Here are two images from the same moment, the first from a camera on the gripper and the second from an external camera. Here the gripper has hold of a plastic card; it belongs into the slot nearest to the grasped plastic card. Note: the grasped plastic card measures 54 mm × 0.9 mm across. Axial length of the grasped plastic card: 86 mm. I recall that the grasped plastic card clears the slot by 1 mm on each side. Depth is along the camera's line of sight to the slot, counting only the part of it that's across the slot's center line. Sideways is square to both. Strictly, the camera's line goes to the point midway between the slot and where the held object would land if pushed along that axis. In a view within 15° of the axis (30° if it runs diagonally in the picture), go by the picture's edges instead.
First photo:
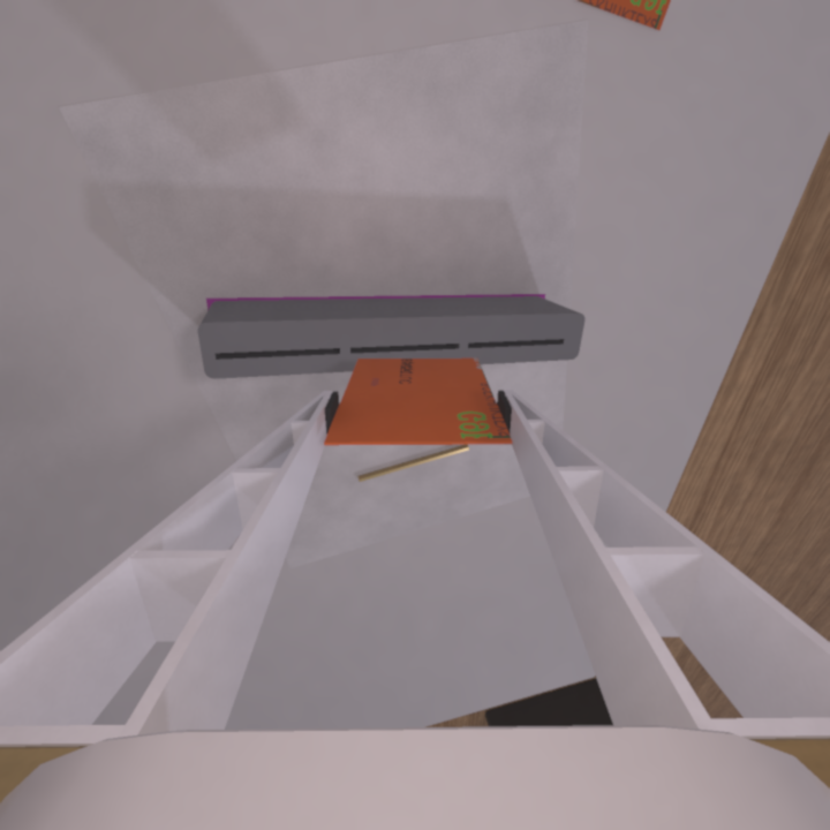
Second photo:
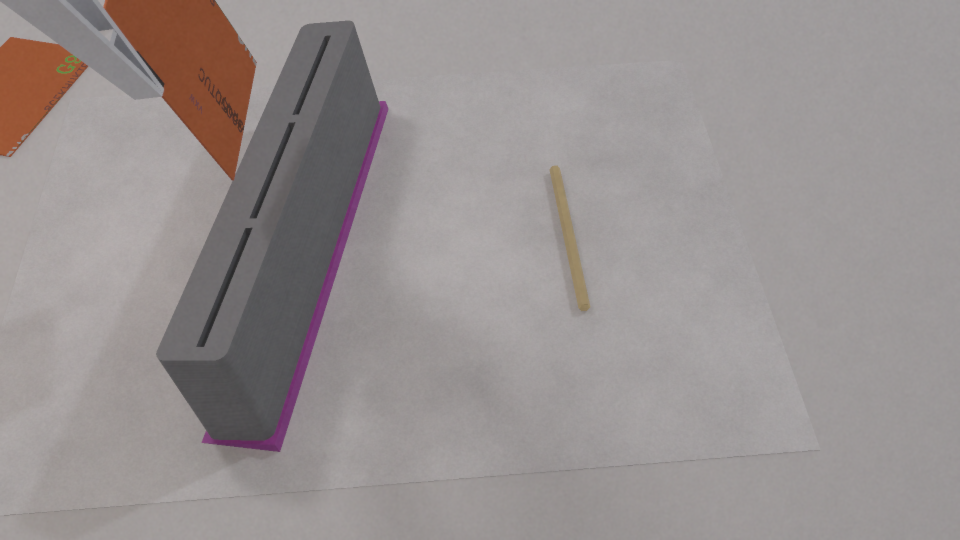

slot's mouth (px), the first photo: (406, 348)
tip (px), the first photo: (418, 359)
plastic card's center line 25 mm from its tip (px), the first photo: (418, 376)
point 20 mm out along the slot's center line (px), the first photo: (416, 360)
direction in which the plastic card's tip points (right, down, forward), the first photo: [-0.01, -0.40, 0.92]
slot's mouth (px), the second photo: (273, 168)
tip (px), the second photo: (244, 119)
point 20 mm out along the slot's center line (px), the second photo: (256, 128)
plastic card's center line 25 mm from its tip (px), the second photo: (214, 78)
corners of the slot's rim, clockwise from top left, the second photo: (289, 122), (295, 122), (256, 218), (249, 218)
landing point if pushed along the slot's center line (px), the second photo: (267, 169)
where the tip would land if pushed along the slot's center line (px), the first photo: (404, 343)
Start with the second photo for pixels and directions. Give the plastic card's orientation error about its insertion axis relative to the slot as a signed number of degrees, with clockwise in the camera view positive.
-2°
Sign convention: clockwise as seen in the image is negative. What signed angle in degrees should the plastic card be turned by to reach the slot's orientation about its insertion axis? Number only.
-2
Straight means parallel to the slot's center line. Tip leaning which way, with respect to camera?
Away from the camera.
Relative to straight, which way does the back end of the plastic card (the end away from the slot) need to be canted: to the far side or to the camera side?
Far side
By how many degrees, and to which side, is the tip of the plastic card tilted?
9° to the right
